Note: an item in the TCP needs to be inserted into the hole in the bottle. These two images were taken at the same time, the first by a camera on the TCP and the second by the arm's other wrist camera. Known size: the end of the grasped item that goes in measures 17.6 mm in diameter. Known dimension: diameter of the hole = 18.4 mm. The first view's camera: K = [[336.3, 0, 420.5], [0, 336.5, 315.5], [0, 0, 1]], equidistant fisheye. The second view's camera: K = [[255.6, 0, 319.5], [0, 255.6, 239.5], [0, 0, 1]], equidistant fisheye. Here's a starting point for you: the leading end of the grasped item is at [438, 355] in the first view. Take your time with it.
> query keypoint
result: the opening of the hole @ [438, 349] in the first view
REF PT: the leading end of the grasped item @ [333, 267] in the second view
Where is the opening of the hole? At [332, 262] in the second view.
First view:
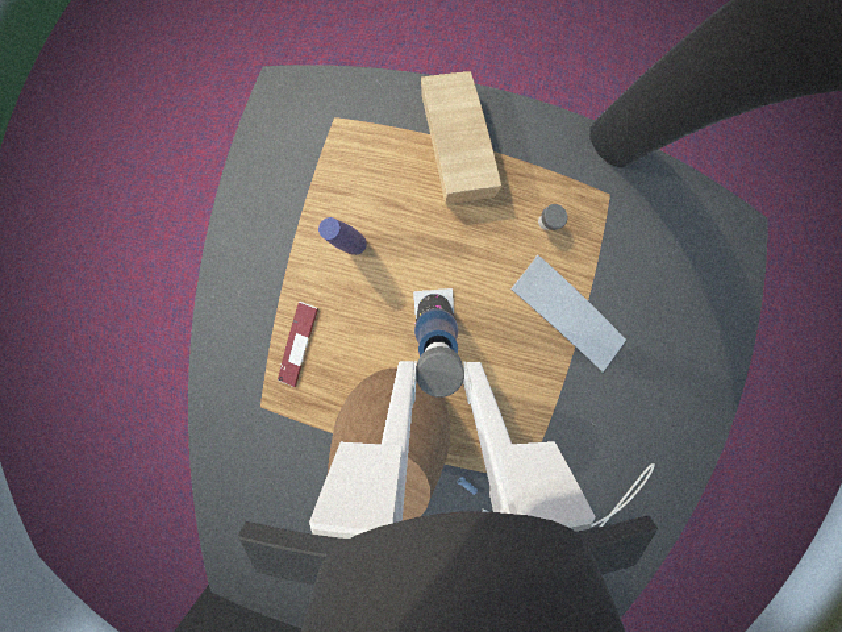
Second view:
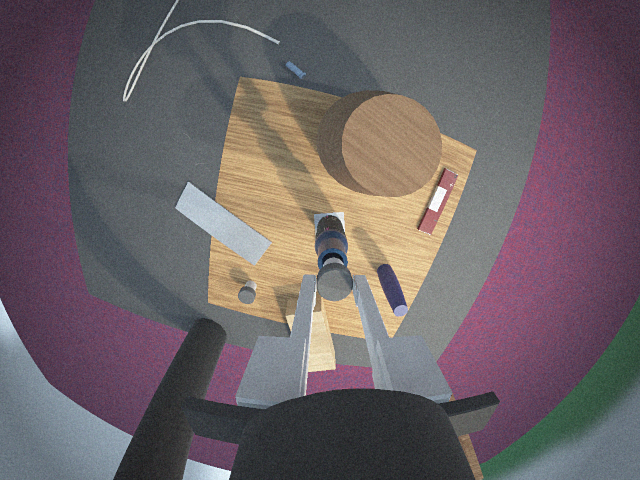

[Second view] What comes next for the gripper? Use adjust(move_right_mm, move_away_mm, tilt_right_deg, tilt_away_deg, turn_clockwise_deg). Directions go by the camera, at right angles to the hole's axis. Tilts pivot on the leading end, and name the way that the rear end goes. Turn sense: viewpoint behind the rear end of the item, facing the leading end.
adjust(-0.3, 0.1, 0, 0, 0)
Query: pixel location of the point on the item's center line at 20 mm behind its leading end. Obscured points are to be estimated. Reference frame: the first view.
[439, 367]
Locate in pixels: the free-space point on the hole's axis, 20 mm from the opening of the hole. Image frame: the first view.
[439, 360]
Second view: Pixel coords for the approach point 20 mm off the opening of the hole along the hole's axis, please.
[333, 272]
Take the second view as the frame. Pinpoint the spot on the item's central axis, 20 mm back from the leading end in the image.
[334, 278]
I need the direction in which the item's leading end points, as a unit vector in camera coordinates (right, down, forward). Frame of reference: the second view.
[0.02, -0.27, 0.96]
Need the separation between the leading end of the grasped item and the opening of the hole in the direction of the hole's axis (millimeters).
11
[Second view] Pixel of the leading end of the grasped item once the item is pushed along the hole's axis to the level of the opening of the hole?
[333, 262]
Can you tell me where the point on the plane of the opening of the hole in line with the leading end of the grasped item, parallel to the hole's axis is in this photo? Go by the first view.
[437, 349]
